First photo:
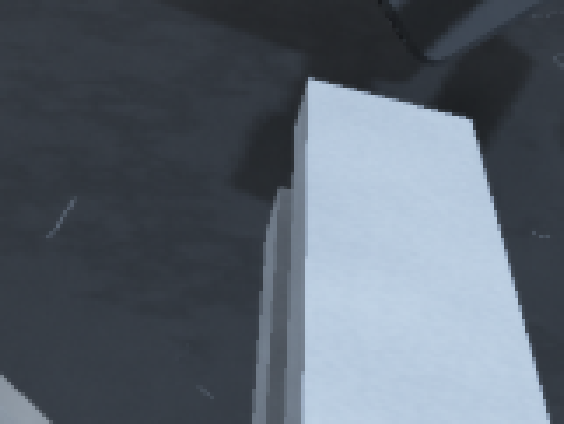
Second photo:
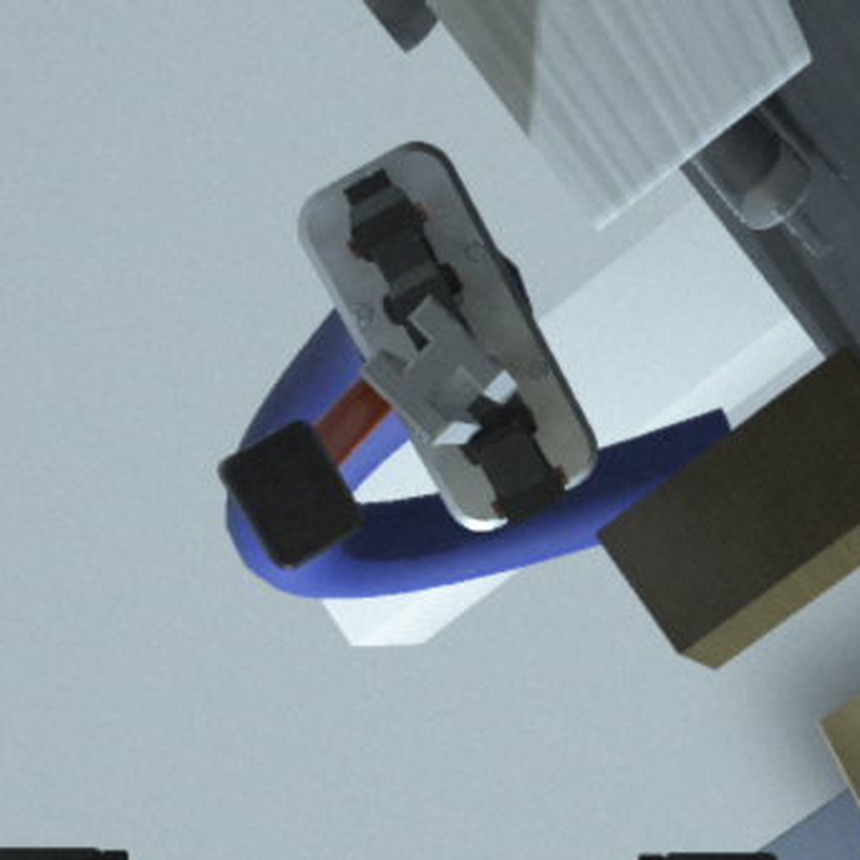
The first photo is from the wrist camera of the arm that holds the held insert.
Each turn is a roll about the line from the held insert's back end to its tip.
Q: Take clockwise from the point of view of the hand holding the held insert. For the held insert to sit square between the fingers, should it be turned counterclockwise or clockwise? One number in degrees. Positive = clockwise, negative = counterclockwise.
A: -17
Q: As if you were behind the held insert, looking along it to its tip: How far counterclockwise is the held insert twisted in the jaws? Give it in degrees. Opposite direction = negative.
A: -17
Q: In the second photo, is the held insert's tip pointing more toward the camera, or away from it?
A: toward
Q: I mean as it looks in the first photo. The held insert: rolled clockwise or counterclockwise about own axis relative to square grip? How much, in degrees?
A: clockwise, 17 degrees
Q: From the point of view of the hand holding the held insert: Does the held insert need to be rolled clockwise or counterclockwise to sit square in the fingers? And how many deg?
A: counterclockwise, 17 degrees
